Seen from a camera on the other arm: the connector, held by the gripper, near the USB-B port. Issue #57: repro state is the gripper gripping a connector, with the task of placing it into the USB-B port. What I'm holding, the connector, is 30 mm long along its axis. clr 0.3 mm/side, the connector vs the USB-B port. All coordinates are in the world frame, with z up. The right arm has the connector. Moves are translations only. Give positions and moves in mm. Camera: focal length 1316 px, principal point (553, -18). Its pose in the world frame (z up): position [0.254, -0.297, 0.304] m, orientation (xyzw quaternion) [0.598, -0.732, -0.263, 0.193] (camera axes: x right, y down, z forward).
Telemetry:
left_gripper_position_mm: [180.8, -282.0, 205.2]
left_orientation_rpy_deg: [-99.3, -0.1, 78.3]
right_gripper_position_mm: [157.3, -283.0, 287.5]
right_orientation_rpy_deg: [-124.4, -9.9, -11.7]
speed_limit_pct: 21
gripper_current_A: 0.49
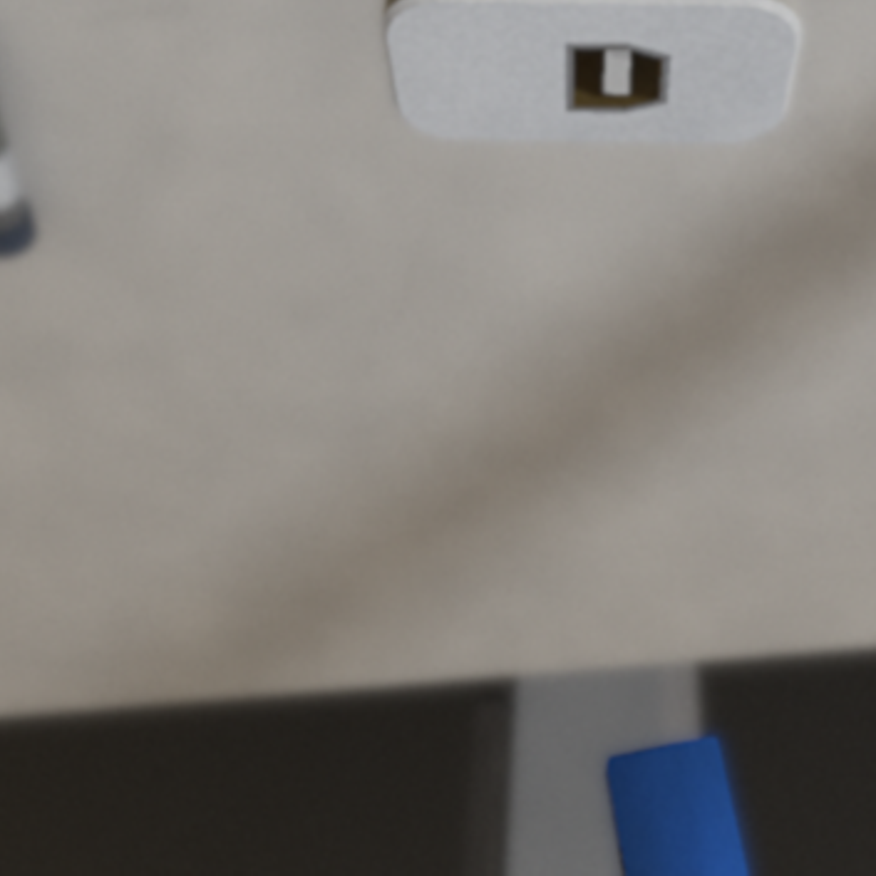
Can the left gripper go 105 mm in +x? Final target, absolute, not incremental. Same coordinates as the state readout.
[285.8, -282.0, 205.2]
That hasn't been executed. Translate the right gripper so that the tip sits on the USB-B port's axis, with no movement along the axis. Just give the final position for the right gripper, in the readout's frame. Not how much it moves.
[161.7, -281.3, 288.2]
